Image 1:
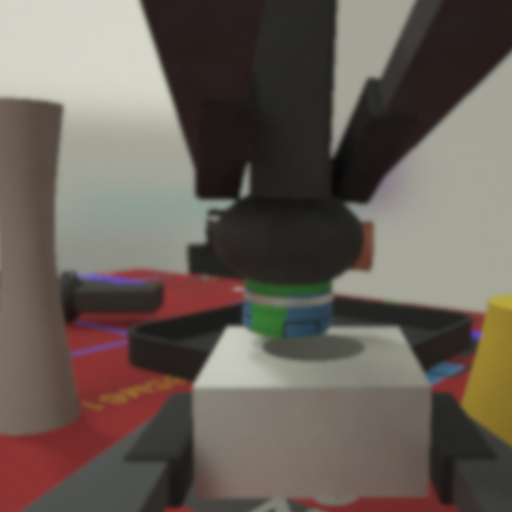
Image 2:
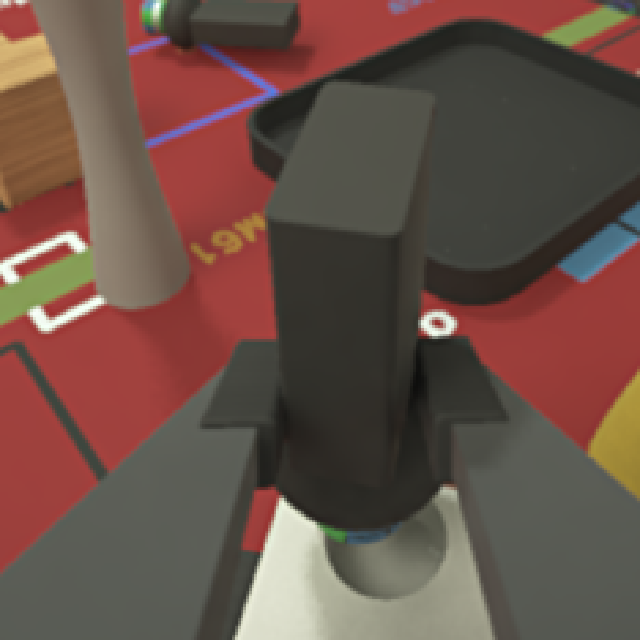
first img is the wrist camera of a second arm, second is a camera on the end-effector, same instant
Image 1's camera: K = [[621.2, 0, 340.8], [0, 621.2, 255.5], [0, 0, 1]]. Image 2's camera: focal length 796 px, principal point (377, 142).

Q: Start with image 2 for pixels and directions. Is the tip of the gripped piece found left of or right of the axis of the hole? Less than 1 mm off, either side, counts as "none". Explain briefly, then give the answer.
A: Tip at (359, 495), hole at (385, 536)
Gap along the axis ≈ 2.7 mm
Pushed straight in, it lands at (359, 504)
Its miss has a component of 24.9 px left
Scale that way ≈ 6.29 px/mm
Offset = 24.9 / 6.29 = 4.0 mm
Answer: left
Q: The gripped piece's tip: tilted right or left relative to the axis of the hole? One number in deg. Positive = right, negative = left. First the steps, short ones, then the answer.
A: Tip at (359, 495)
50 mm back along its center line: (358, 272)
If it were straight, that would be at (348, 264)
The difference has a component of 9.4 px right
At about 8.1 px/mm, that's 9.4 / 8.1 = 1.2 mm
Its back end leans asin(1.2 / 50) = 1° that way, so its tip points left
Answer: -1
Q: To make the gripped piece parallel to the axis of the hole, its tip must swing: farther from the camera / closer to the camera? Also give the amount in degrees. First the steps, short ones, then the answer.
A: If it were straight, the gripped piece would be seen about 32° from end-on
It's seen about 30° from end-on
Its back end leans 32 - 30 = 2° closer to the camera, so its tip points farther from the camera
Answer: closer, 2°
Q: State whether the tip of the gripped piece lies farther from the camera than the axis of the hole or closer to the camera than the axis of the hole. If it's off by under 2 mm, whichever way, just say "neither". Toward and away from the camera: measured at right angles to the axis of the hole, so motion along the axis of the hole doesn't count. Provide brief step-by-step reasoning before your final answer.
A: Image 2: tip at (359, 495), hole at (385, 536)
Image 1: tip at (287, 326), hole at (313, 346)
Let g be the gap along the axis, d the offset away from image 2's camera, and s the offset to the right in image 2
s ≈ -4.0 mm
In image 2 it looks 5.9 mm out along the axis: 0.49 g + 0.87 d + 0.03 s = 5.9
In image 1 it looks 3.8 mm out along the axis: 0.96 g + 0.26 d + 0.06 s = 3.8
Solving: g = 2.8 mm, d = 5.4 mm
Answer: farther
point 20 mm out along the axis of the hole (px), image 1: (314, 240)
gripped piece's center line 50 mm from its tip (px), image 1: (295, 58)
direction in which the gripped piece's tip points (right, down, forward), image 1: [-0.04, 0.99, 0.15]
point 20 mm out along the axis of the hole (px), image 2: (384, 459)
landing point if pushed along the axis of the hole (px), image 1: (287, 340)
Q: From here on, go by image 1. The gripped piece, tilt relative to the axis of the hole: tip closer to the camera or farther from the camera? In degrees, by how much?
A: farther, 1°
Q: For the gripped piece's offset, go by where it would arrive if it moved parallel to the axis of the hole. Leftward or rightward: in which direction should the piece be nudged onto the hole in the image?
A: Rightward
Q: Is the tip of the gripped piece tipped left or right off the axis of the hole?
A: left
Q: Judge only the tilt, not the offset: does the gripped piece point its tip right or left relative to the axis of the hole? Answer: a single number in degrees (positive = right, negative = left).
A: -2
